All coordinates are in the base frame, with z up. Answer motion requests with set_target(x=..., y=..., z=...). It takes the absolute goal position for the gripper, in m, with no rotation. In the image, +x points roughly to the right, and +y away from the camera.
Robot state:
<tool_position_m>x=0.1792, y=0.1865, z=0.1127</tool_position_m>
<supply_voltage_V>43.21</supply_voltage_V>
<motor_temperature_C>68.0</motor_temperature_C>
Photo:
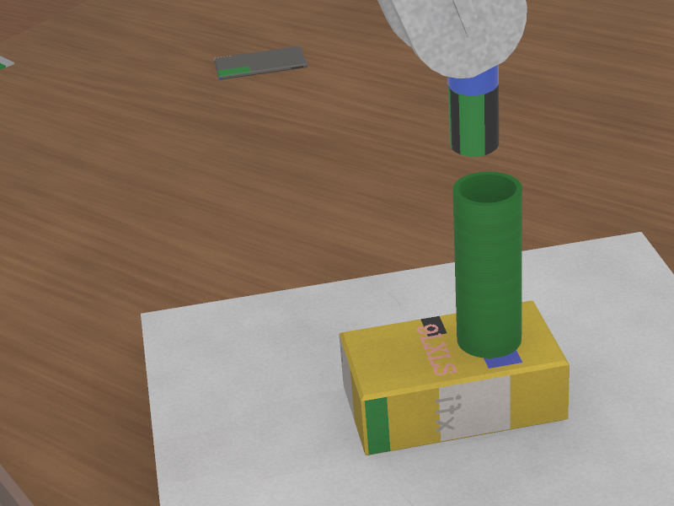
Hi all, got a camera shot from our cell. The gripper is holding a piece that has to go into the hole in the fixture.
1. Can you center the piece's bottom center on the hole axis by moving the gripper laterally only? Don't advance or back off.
set_target(x=0.1819, y=0.1870, z=0.1127)
